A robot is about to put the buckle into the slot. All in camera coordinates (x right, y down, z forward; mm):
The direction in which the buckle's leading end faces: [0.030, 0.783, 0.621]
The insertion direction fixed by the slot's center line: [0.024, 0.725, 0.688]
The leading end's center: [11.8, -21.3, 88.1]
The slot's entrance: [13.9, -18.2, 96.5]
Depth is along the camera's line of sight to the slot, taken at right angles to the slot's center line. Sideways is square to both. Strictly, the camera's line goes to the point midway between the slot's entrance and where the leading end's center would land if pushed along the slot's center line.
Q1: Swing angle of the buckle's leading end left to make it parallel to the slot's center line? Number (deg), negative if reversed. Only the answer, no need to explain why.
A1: 1

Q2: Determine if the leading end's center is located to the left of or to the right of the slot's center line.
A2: left

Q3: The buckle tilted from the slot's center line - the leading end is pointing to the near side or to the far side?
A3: near side

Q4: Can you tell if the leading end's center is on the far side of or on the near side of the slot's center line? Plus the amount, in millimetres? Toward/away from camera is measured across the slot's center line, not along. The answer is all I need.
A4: near side, 4.2 mm
